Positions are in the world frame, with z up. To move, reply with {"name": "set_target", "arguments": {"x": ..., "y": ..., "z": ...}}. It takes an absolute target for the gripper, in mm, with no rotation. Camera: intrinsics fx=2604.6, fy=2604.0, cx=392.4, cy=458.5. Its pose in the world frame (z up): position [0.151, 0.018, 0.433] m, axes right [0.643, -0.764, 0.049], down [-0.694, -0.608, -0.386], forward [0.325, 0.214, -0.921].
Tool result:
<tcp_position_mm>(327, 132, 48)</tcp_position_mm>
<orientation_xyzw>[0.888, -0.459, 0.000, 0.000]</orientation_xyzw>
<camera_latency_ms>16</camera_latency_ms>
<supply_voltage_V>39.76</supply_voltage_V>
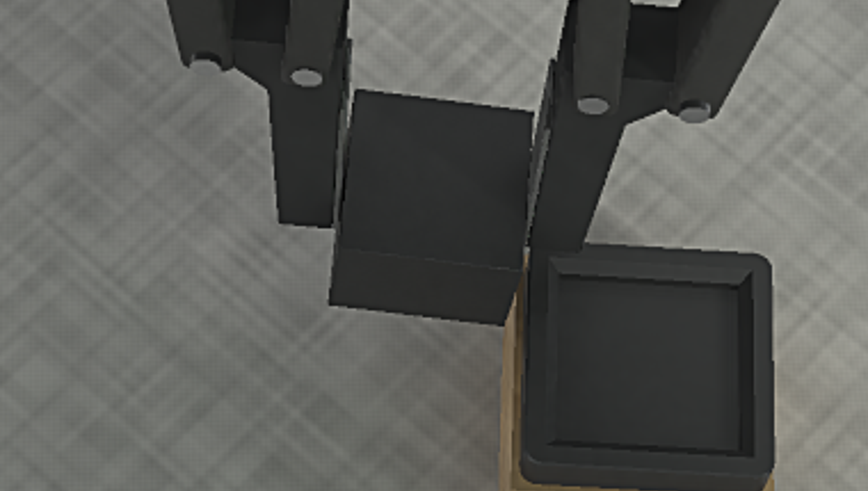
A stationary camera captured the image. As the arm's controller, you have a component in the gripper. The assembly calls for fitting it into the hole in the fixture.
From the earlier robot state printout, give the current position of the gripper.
(327, 132, 48)
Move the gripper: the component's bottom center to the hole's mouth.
{"name": "set_target", "arguments": {"x": 336, "y": 89, "z": 47}}
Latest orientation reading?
[0.888, -0.459, 0.000, 0.000]
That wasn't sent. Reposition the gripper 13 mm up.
{"name": "set_target", "arguments": {"x": 327, "y": 132, "z": 61}}
